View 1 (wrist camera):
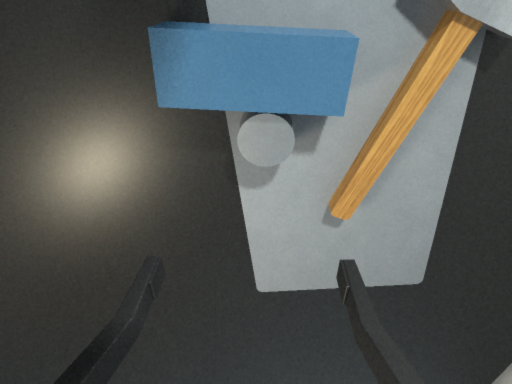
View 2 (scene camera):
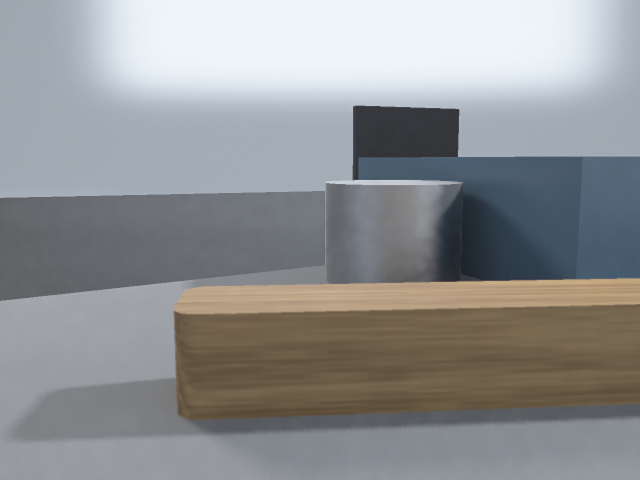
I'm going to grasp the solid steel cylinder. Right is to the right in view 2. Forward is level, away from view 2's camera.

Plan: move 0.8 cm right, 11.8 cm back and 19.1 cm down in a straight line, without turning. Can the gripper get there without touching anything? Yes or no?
Yes
